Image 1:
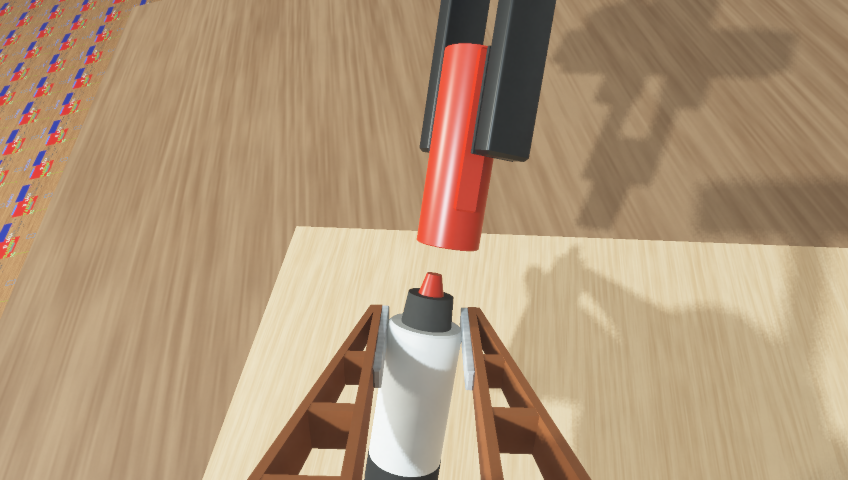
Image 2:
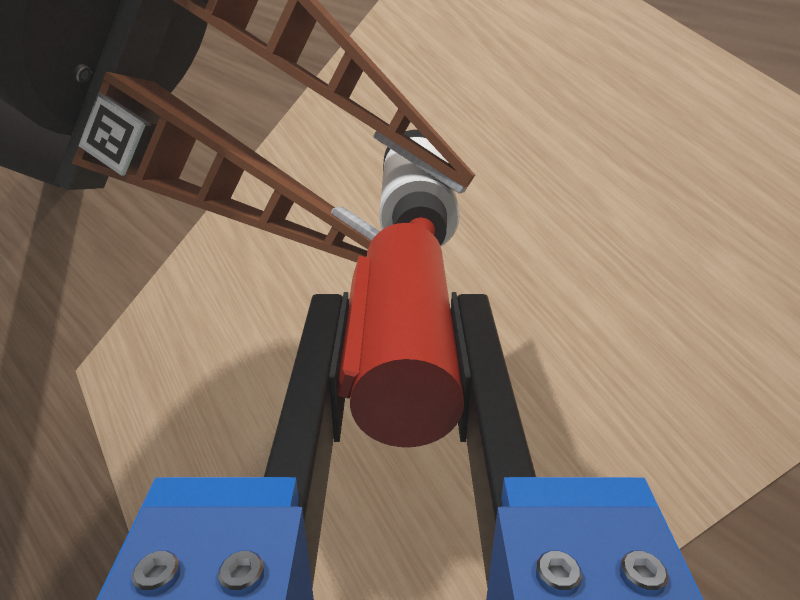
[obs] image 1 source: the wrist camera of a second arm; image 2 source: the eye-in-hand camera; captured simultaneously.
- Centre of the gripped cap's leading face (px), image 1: (447, 245)
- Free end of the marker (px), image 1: (434, 273)
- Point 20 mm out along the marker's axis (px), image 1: (445, 206)
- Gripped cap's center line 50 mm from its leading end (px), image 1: (475, 64)
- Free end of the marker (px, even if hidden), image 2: (421, 240)
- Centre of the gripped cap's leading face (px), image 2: (404, 257)
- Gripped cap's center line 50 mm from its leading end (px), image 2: (406, 394)
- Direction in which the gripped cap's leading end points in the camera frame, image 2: [0.00, -0.50, 0.87]
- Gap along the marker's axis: 9 mm
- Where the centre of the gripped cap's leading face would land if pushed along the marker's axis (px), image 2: (404, 240)
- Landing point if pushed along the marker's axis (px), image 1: (442, 277)

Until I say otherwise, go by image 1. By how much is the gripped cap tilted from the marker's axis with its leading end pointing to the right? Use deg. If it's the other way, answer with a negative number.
0

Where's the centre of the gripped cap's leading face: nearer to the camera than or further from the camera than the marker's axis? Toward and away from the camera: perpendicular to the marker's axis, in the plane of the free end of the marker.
Nearer

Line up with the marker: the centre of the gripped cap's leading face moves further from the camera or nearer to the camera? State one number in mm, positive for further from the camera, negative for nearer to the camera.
+3

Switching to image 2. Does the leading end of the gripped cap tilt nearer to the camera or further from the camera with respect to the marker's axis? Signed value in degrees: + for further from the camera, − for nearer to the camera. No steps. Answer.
0
